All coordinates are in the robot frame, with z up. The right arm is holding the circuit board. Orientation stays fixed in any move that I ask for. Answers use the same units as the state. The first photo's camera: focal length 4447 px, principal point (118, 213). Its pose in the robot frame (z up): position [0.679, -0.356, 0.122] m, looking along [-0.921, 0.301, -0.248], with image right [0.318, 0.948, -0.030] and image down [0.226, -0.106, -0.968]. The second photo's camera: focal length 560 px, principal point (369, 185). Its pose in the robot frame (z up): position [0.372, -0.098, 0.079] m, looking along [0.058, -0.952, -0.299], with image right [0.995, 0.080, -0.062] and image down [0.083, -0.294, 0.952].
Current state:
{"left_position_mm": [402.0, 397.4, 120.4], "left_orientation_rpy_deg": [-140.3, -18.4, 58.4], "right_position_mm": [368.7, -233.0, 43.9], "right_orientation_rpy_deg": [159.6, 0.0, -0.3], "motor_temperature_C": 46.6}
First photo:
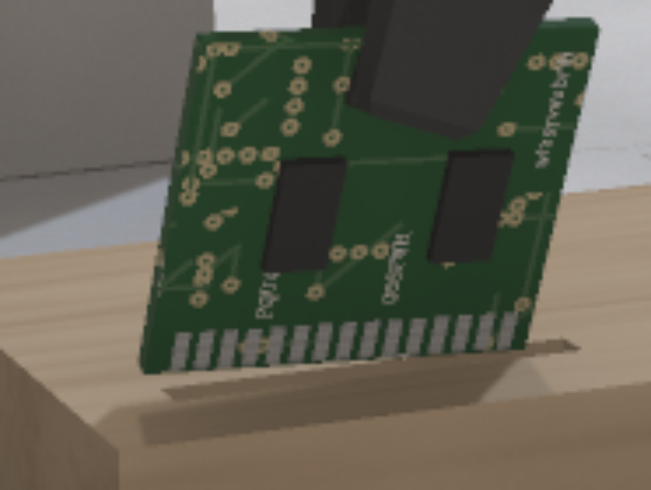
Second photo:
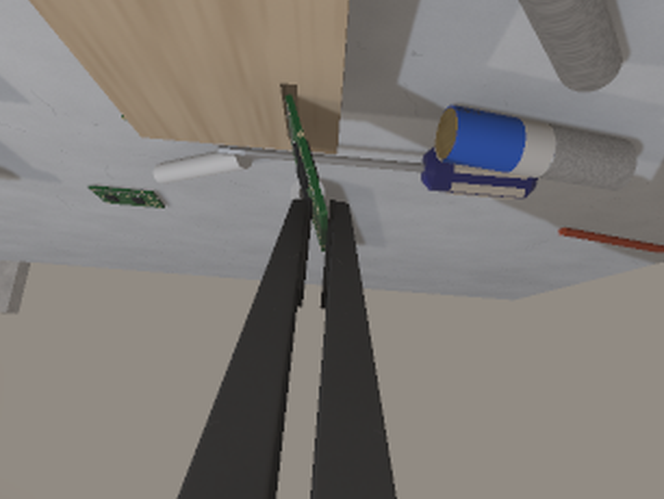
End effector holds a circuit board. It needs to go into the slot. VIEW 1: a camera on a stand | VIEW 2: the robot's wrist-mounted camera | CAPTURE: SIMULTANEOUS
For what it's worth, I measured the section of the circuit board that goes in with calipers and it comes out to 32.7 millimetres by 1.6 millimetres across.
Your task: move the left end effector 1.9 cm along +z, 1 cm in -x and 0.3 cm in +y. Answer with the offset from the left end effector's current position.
[-10.0, 3.0, 19.0]
